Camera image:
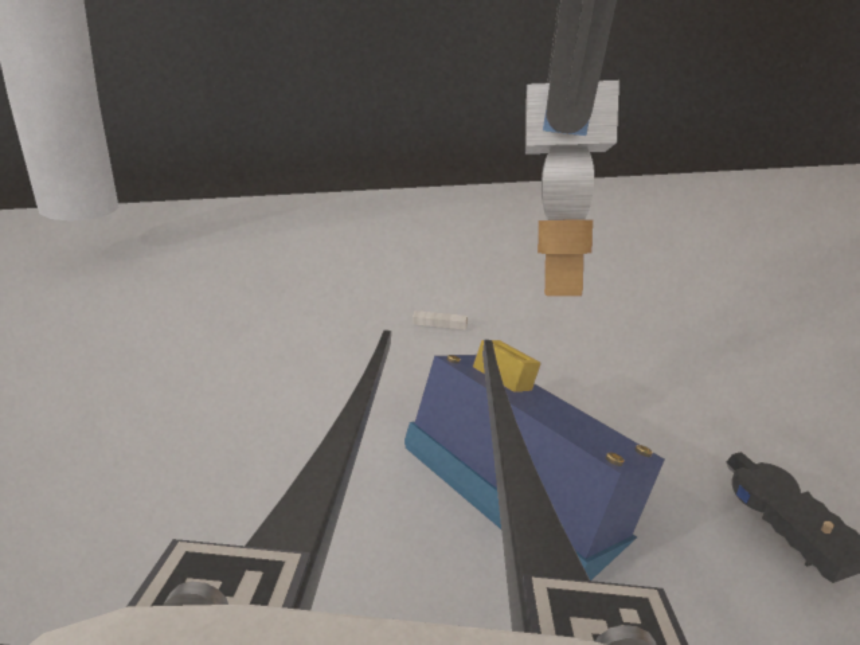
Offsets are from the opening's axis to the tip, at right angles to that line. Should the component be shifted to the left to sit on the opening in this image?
Yes
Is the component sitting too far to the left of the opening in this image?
No
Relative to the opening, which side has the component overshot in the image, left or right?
Right
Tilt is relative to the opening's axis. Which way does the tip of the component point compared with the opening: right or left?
Right
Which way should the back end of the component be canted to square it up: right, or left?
It should be canted right.
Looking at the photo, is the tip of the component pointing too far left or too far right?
It's pointing too far right.
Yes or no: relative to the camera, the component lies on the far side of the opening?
Yes
